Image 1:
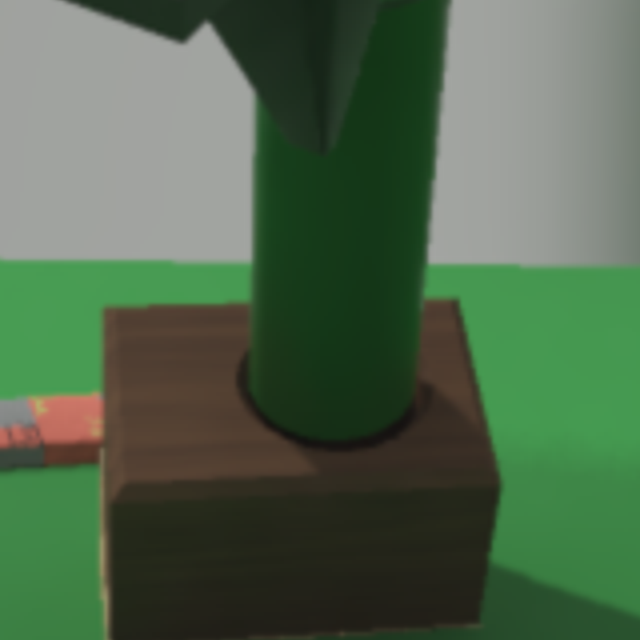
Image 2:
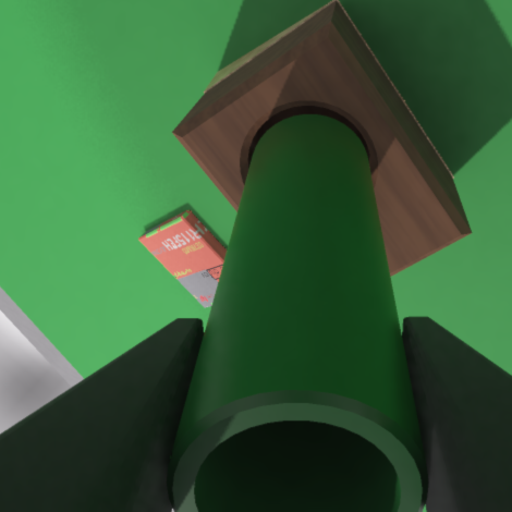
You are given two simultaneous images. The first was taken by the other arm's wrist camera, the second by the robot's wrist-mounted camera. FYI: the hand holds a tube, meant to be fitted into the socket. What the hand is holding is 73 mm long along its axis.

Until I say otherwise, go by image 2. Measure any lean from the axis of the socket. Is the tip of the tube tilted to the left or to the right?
The tip is tilted to the left.

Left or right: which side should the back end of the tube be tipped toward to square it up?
Left
